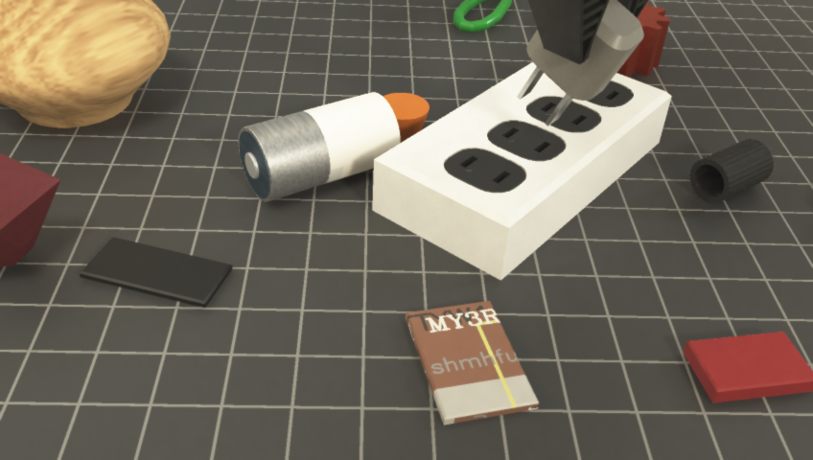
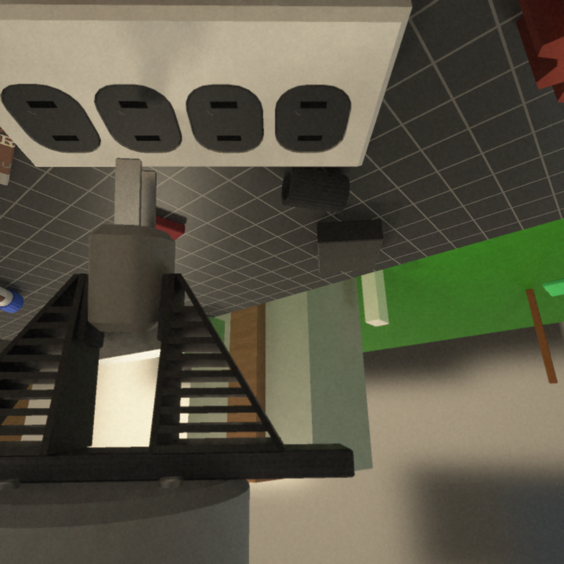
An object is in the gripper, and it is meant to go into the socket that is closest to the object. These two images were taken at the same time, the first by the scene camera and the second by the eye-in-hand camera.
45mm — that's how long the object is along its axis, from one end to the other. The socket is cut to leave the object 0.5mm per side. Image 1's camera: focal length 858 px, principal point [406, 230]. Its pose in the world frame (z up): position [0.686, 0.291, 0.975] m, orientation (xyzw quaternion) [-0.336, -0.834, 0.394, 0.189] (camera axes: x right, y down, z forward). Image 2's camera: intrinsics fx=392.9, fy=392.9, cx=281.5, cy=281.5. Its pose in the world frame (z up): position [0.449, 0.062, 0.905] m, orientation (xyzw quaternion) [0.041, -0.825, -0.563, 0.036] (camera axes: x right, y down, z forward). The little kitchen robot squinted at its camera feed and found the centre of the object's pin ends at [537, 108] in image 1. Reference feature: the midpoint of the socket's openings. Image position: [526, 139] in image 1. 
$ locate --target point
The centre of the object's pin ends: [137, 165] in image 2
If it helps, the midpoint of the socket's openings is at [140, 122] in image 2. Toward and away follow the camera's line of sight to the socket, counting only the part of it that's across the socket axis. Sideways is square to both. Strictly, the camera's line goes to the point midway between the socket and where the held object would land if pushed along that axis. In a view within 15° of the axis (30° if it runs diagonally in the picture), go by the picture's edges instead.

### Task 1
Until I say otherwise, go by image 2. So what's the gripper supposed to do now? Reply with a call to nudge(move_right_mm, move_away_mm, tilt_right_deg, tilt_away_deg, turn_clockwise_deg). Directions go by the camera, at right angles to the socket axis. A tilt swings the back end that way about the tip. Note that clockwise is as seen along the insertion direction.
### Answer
nudge(-0.8, -1.9, -7, -23, 0)
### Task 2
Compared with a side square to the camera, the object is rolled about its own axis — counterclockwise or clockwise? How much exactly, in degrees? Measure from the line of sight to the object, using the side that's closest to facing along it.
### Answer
Counterclockwise, 19 deg
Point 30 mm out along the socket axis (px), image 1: [539, 58]
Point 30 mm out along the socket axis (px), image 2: [127, 214]
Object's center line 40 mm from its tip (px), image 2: [134, 309]
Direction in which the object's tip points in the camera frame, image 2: [0.04, -1.00, -0.04]
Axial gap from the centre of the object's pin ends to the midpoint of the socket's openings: 13.0 mm
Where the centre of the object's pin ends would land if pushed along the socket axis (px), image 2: [143, 127]
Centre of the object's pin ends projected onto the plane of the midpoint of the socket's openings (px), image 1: [531, 142]
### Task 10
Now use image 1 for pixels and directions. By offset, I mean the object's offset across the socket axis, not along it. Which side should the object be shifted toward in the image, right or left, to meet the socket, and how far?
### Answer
Left, 1.8 mm
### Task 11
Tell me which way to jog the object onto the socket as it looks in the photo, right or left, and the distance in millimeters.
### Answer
Left, 1.8 millimeters
